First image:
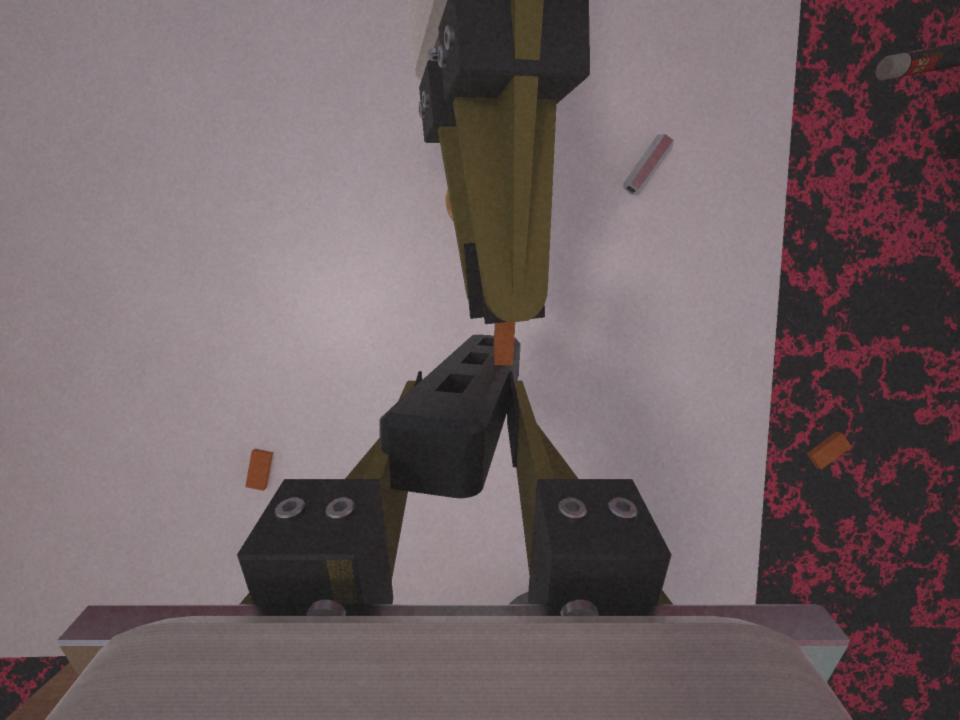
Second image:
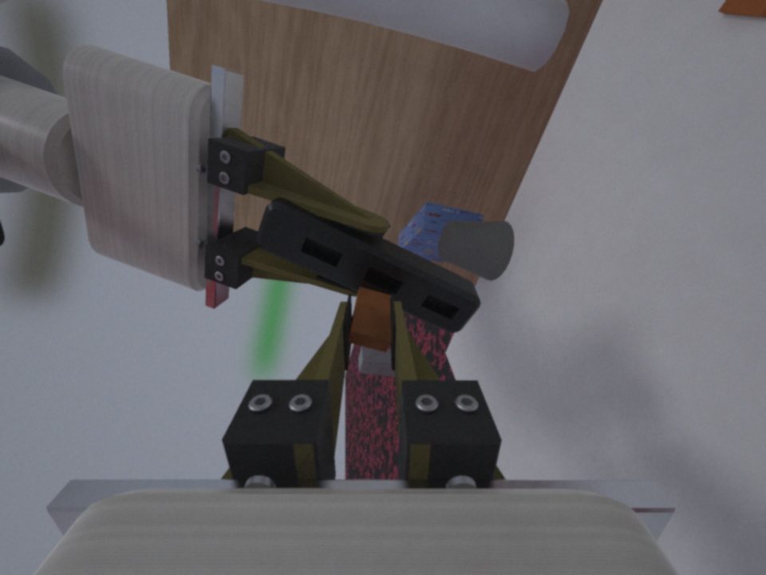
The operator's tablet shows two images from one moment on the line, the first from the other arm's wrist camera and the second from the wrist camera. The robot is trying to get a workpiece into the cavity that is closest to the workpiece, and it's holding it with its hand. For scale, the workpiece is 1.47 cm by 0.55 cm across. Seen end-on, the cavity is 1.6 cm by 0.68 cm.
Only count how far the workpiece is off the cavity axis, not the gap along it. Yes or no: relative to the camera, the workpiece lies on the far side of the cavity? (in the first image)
No

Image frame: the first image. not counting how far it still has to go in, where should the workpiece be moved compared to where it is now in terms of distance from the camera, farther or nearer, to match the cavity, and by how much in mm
farther, 1.2 mm

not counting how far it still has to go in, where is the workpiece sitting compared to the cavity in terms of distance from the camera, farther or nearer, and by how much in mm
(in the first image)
nearer, 1.2 mm

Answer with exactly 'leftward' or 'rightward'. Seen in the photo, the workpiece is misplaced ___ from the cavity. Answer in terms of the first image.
rightward

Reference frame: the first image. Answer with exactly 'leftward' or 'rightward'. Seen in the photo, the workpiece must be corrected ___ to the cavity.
leftward

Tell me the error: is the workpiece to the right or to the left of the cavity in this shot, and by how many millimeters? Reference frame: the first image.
To the right, 8.5 millimeters
